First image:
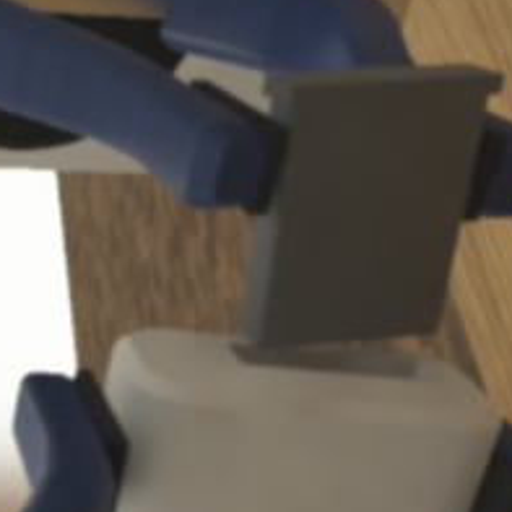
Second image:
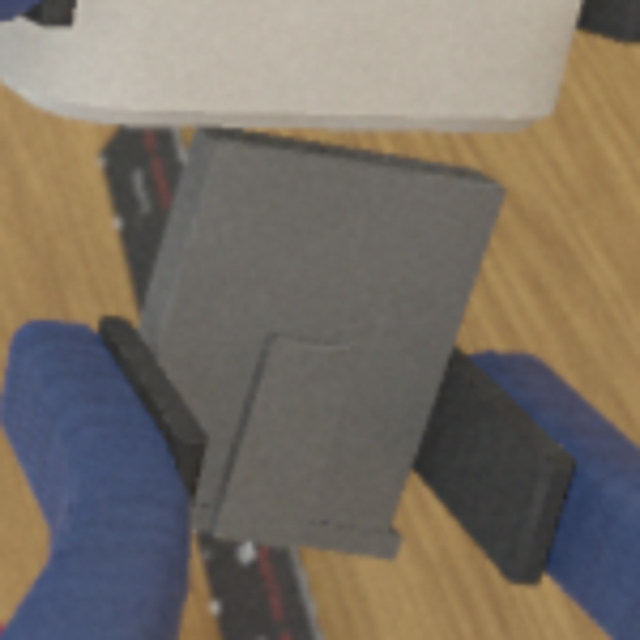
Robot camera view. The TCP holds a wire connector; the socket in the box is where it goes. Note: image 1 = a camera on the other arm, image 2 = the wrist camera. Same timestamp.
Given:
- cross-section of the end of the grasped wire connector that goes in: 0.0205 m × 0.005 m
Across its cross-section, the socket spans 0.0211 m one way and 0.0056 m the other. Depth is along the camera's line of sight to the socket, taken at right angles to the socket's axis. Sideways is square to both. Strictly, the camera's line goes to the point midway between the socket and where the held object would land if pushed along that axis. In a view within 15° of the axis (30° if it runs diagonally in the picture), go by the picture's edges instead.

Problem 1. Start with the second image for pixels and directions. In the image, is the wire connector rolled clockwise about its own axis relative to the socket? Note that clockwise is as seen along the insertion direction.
no

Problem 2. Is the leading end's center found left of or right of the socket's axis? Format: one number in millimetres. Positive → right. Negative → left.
2.0

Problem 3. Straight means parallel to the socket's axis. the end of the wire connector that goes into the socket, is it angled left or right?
right

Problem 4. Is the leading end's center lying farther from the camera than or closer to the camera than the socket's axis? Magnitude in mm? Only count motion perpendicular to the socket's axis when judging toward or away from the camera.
closer, 1.6 mm

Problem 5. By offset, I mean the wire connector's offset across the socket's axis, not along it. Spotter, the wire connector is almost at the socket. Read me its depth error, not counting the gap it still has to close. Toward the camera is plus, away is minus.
+1.6 mm

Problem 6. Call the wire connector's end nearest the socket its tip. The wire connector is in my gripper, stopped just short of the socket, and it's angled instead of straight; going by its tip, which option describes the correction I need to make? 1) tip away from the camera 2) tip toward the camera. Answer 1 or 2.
2

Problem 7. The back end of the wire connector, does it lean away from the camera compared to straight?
No
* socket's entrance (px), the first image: x=331, y=361
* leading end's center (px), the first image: x=336, y=333
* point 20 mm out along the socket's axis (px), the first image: x=383, y=185
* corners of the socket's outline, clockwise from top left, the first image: x=225, y=342, x=417, y=359, x=441, y=382, x=241, y=364
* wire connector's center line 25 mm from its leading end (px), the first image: x=377, y=107
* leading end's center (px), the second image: x=350, y=153
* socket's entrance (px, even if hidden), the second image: x=327, y=109
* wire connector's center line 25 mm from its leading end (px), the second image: x=248, y=479
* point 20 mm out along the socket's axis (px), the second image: x=273, y=374
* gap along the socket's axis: 2.4 mm
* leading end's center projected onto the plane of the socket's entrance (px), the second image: x=357, y=119
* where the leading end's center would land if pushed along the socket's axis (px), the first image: x=330, y=353

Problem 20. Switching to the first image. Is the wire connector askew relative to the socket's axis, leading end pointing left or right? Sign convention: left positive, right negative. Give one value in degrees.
-5

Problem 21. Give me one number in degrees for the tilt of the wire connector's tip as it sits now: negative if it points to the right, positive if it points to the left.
-5°
